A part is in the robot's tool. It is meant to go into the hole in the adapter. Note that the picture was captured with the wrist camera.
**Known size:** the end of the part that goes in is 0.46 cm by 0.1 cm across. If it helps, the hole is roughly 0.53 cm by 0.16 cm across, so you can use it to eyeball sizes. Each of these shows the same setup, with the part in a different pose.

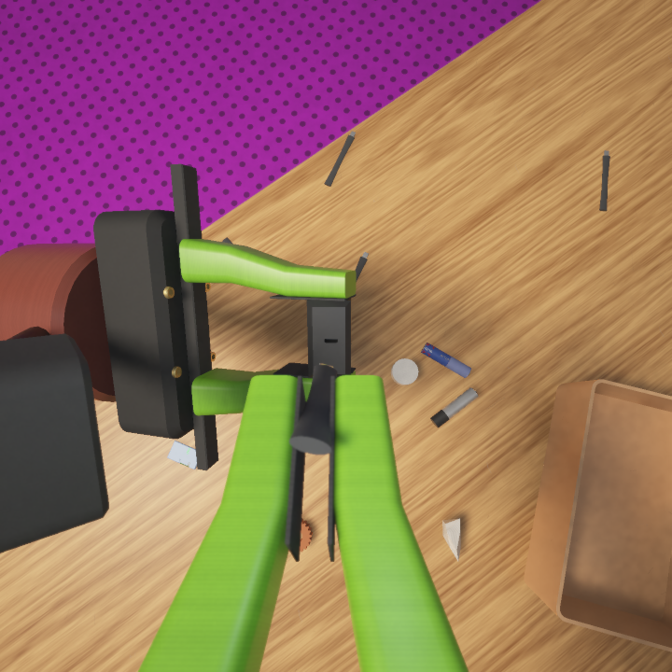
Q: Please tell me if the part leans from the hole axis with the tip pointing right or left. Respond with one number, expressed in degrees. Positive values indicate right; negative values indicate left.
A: -1
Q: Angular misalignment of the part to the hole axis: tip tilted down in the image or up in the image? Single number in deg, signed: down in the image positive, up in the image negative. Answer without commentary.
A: 4
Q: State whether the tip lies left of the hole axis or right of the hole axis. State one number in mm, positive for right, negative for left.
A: 0.1
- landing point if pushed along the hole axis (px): [331, 343]
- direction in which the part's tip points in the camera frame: [0.01, -0.15, 0.99]

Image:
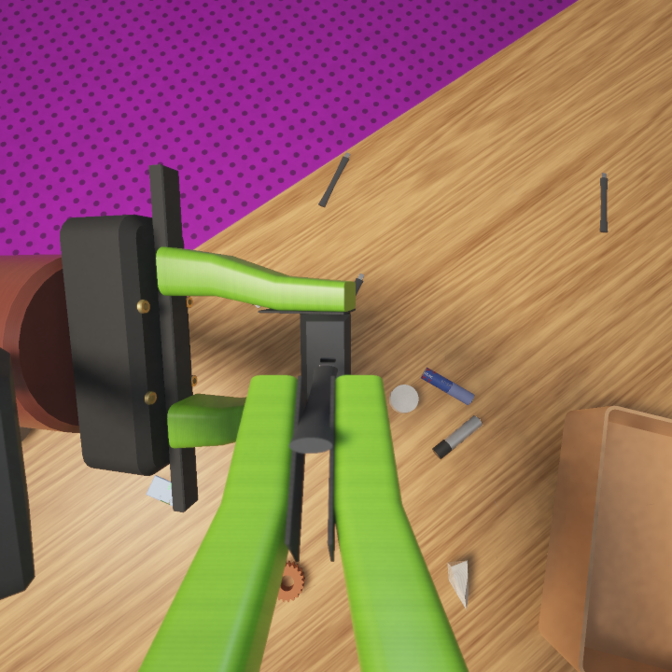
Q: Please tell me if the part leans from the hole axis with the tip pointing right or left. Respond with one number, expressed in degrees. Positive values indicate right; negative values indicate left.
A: 0
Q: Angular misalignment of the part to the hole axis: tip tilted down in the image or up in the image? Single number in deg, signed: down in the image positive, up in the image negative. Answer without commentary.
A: 0
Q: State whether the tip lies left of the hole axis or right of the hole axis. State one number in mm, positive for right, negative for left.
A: 0.0
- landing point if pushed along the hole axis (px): [327, 360]
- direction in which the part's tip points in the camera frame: [0.01, -0.15, 0.99]

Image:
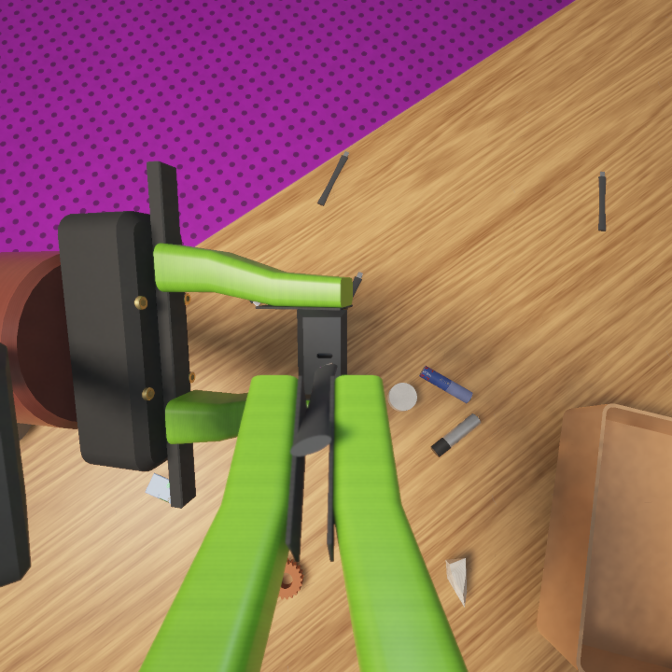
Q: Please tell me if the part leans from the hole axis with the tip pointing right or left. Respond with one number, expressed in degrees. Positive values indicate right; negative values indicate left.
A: 0
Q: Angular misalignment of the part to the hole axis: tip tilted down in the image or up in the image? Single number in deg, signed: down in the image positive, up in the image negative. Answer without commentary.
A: 0
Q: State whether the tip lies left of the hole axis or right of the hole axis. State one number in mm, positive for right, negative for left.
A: 1.1
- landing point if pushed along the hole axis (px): [327, 359]
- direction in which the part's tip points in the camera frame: [0.01, -0.15, 0.99]

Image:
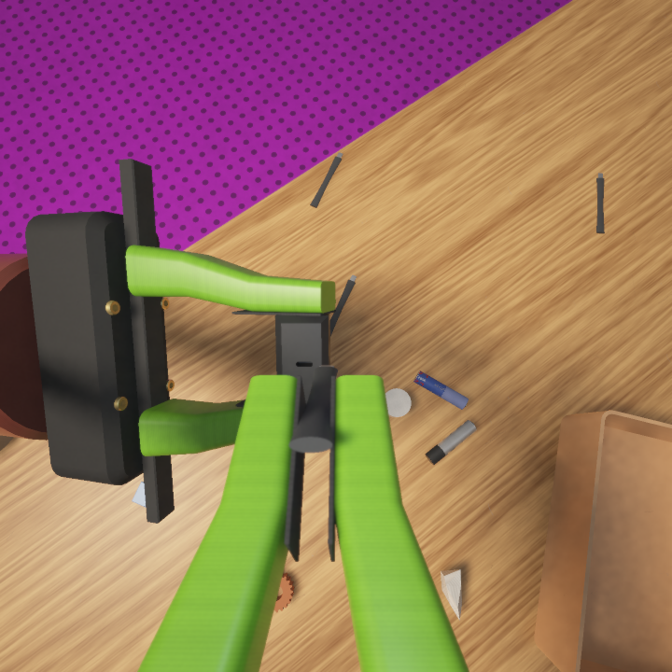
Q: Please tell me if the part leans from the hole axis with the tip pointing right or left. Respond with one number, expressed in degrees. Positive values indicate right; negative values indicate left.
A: 0
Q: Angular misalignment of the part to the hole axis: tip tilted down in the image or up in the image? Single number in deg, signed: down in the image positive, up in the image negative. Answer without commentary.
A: 0
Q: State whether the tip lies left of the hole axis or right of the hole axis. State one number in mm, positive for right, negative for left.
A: 7.1
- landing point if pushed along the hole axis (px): [326, 365]
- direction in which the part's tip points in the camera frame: [0.01, -0.15, 0.99]

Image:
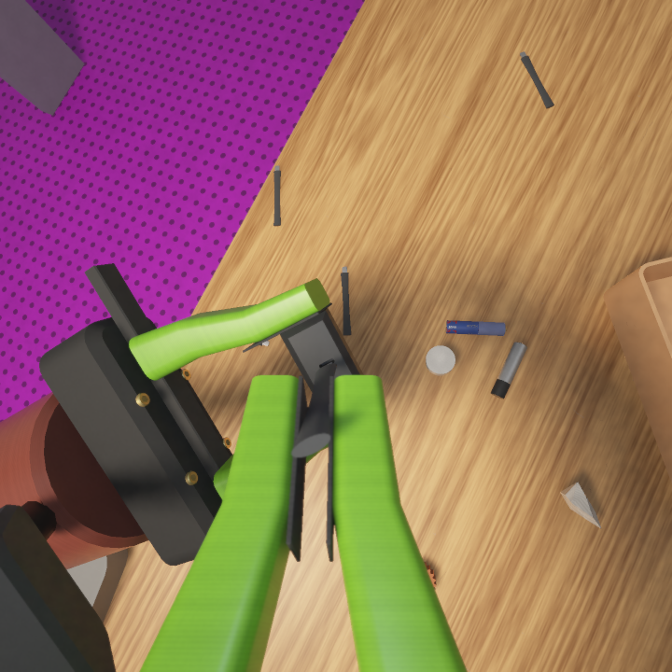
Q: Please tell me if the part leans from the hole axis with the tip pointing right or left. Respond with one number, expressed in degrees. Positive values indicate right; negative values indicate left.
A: 0
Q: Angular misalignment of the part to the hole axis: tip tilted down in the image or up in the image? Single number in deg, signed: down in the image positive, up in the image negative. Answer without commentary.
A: 0
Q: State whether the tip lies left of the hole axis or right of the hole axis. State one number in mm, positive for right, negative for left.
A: 0.1
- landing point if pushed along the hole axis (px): [327, 363]
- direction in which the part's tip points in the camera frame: [0.01, -0.15, 0.99]

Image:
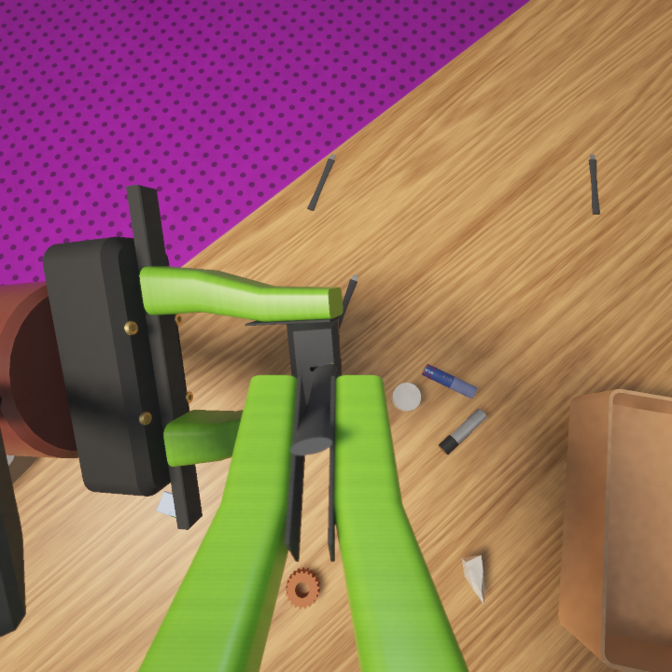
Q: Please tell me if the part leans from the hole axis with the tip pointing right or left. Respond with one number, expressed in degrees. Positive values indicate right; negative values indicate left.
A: 0
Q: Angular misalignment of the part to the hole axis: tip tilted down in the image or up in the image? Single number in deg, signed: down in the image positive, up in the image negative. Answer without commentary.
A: 0
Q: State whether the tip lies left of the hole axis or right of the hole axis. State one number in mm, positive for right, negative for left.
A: 3.1
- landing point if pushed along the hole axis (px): [327, 360]
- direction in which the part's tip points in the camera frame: [0.01, -0.16, 0.99]

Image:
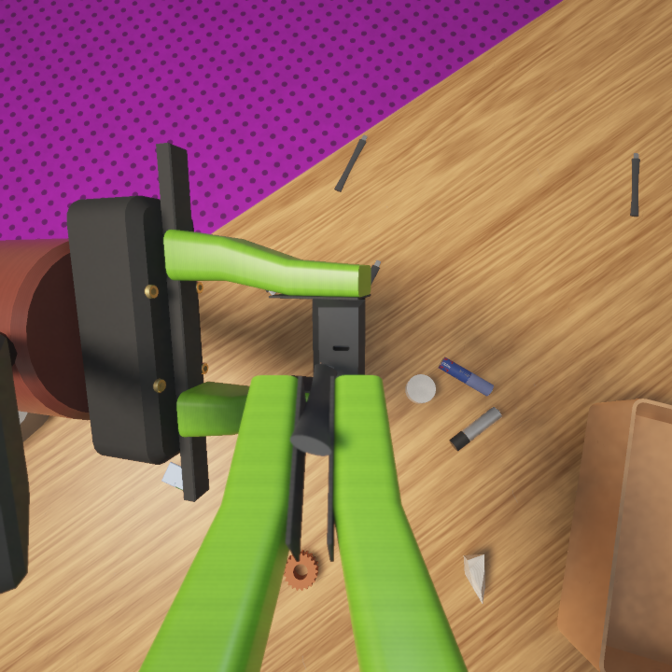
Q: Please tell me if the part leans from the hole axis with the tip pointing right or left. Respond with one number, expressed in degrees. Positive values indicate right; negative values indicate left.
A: -2
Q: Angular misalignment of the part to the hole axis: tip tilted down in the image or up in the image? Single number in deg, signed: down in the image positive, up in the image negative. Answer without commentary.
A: 2
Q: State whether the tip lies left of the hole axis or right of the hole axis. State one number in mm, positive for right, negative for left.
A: -4.3
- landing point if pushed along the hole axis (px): [327, 363]
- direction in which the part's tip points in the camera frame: [0.01, -0.15, 0.99]

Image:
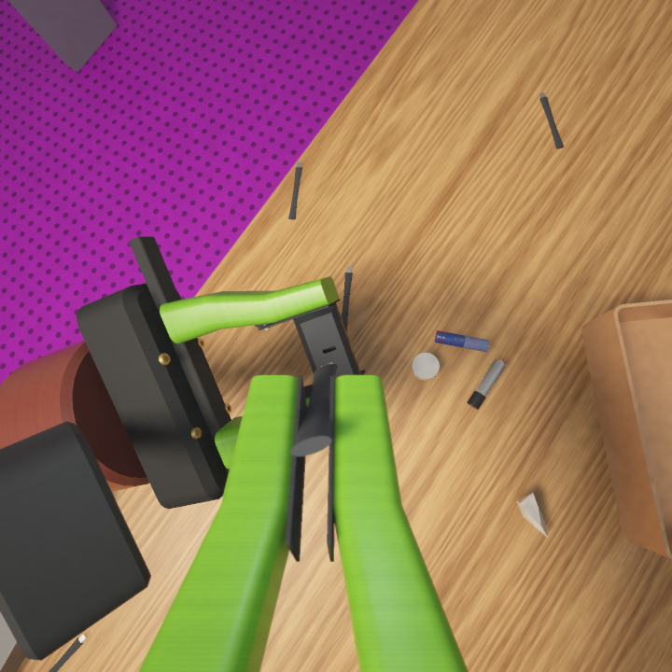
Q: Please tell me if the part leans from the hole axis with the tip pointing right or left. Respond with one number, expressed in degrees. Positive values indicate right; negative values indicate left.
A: 0
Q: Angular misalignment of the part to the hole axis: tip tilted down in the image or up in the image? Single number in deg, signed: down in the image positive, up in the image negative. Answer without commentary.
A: 0
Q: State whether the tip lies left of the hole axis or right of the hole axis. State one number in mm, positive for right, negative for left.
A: 0.1
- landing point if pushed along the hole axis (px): [329, 349]
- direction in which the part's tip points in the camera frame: [0.01, -0.16, 0.99]
